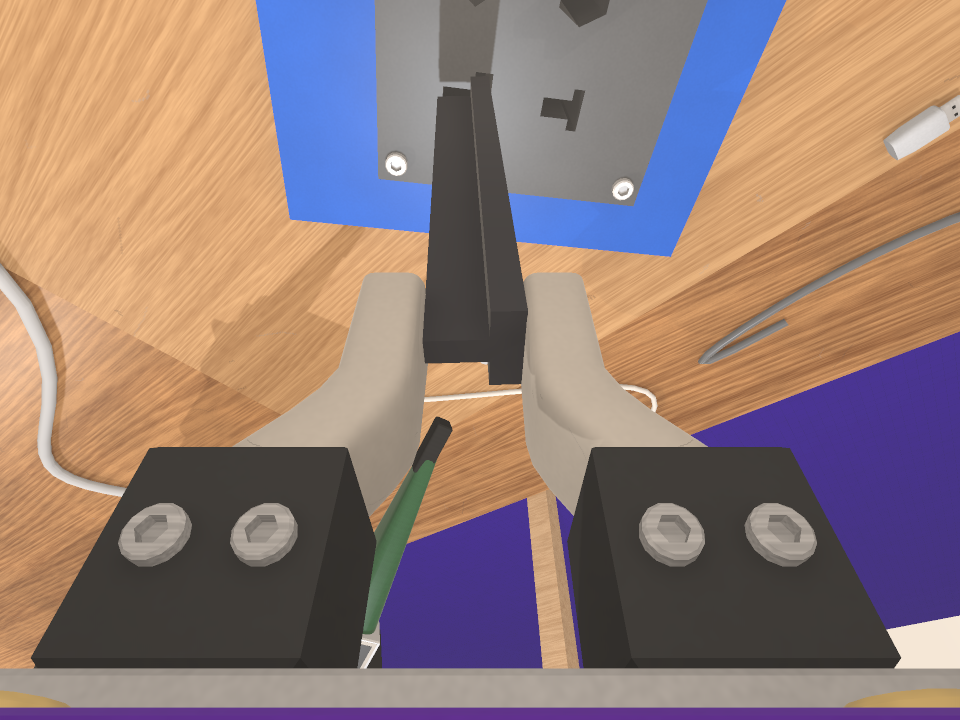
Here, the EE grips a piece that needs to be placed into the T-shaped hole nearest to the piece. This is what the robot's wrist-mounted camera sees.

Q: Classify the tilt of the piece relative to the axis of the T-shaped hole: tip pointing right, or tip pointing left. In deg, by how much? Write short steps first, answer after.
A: Tip at [463, 104]
50 mm back along its center line: [467, 198]
If it were straight, that would be at [461, 198]
The difference has a component of 6.1 px right
At about 5.51 px/mm, that's 6.1 / 5.51 = 1.1 mm
Its rear end leans asin(1.1 / 50) = 1° that way, so its tip points left
Answer: Left, 1°

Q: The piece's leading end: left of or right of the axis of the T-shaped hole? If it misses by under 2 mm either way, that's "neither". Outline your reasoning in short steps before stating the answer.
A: Tip at [463, 104], T-shaped hole at [466, 97]
Gap along the axis ≈ 11.5 mm
Pushed straight in, it lands at [463, 89]
Its miss has a component of 3.3 px left
Scale that way ≈ 3.71 px/mm
Offset = 3.3 / 3.71 = 0.9 mm
Answer: neither

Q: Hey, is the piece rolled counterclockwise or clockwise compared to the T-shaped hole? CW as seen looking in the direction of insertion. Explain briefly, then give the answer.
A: Across its tip, its midline runs from [437, 104] to [488, 103]
Matched to the T-shaped hole, that would run from [437, 101] to [487, 107]
So it's rolled about 7° counterclockwise
Answer: Counterclockwise

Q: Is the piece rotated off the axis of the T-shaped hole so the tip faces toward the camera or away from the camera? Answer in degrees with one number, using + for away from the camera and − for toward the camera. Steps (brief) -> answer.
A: If it were straight, the piece would be seen about 18° from end-on
It's seen about 18° from end-on
Its rear end leans 18 - 18 = 0°
Answer: 0

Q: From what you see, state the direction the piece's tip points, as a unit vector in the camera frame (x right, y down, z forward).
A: [-0.04, -0.70, 0.71]

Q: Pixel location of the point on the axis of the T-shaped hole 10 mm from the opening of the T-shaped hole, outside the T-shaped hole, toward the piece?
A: [466, 110]
